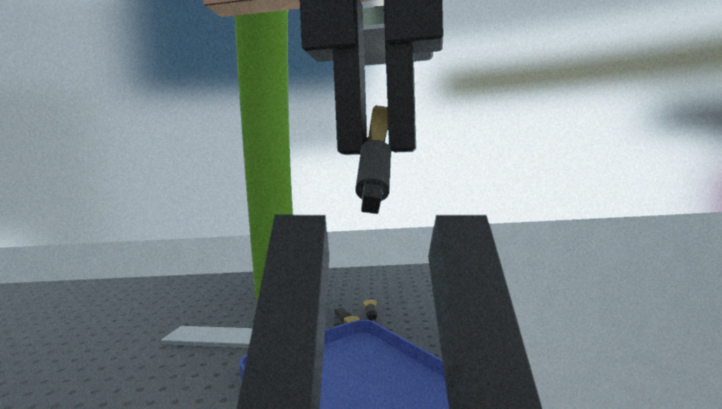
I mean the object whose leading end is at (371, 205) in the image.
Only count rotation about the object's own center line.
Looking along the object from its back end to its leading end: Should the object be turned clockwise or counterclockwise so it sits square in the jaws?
Clockwise
